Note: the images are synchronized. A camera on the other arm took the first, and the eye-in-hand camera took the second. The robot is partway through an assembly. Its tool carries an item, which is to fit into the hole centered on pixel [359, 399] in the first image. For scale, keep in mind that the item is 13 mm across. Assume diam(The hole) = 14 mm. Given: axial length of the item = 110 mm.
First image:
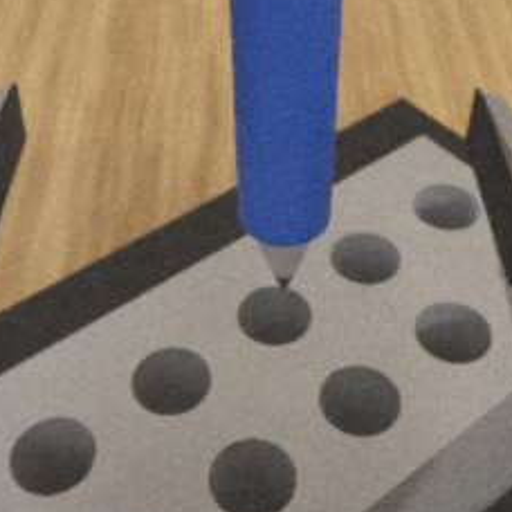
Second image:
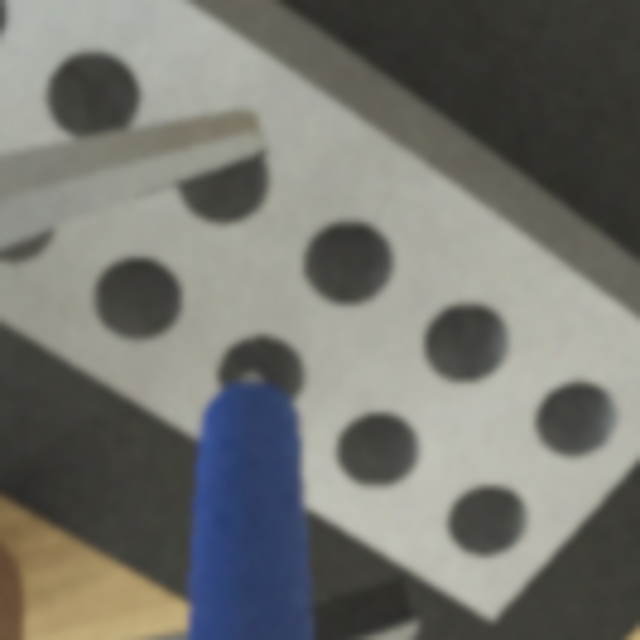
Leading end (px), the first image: (283, 284)
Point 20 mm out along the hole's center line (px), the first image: (368, 325)
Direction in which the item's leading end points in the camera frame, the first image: [0.02, 0.75, 0.66]
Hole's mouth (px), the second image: (261, 376)
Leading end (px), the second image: (251, 374)
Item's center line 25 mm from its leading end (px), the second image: (250, 461)
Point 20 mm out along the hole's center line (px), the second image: (263, 435)
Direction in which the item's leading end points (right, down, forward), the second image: [-0.01, -0.54, 0.84]
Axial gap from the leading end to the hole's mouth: 0.027 m
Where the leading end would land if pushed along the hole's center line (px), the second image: (249, 298)
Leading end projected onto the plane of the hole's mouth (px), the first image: (282, 389)
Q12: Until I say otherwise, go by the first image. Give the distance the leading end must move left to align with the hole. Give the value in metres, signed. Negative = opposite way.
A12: -0.013
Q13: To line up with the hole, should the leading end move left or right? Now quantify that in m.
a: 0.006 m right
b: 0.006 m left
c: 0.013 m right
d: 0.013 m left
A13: c
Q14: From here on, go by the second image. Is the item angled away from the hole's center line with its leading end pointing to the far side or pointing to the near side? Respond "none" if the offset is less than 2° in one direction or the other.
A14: none
